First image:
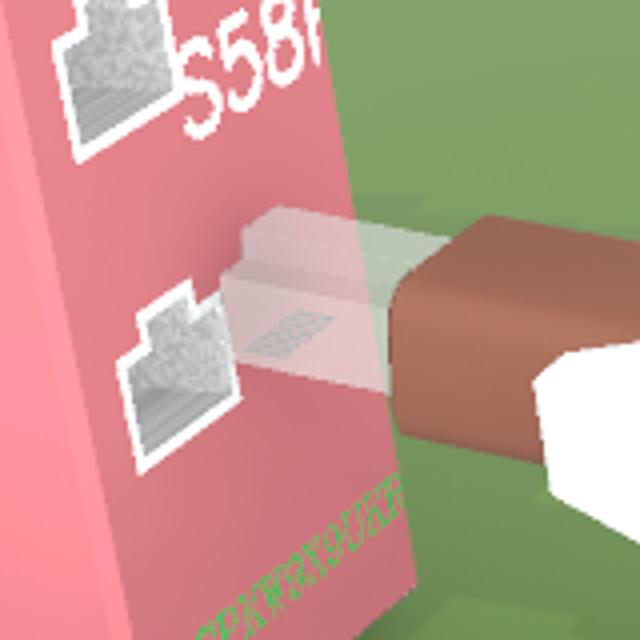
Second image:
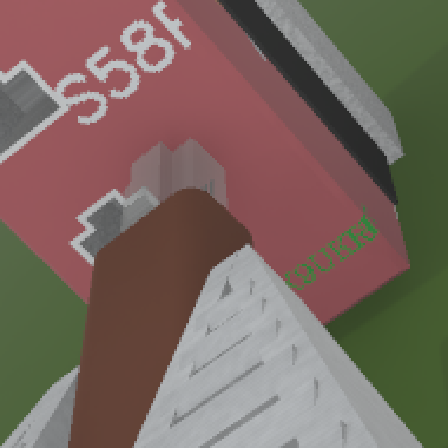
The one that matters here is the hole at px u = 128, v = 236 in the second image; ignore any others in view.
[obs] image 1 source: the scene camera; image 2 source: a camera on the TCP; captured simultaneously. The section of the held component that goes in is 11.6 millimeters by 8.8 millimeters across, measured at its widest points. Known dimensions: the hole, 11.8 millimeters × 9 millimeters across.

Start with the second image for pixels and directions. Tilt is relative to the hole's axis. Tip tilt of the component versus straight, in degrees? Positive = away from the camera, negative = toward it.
-4.1°

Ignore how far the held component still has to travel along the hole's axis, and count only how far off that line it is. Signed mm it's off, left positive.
-4 mm

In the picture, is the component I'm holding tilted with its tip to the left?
Yes

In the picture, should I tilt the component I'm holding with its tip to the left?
No

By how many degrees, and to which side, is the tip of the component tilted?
7.0° to the left

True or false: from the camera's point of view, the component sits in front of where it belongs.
True

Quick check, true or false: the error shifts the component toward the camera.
True

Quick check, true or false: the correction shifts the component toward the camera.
False
